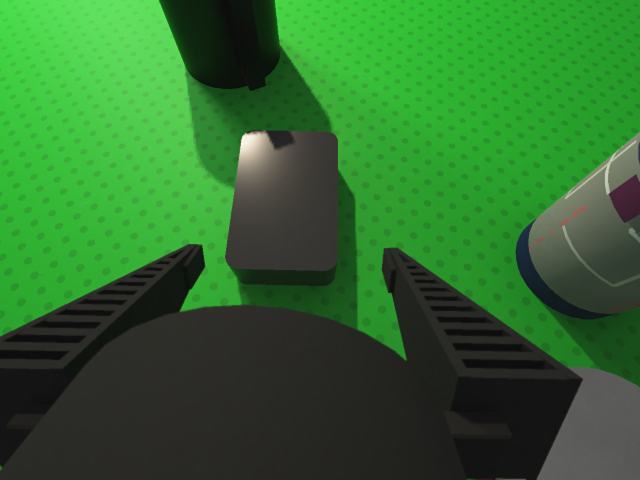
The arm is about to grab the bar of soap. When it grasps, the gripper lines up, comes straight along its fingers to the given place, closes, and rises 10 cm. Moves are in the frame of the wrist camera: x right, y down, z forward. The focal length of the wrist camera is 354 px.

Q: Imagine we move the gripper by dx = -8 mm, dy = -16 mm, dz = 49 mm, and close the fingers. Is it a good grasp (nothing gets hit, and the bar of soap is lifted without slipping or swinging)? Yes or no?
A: Yes

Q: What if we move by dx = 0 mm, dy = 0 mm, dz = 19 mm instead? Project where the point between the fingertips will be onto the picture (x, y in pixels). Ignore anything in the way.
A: [296, 255]

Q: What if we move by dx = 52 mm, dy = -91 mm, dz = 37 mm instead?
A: [399, 77]

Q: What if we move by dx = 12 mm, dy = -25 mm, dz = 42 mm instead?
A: [322, 205]

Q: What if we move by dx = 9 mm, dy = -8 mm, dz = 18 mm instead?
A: [314, 237]

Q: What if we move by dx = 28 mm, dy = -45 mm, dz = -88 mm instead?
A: [420, 9]

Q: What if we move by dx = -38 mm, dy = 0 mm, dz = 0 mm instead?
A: [201, 257]

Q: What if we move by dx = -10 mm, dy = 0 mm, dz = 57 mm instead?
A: [283, 252]
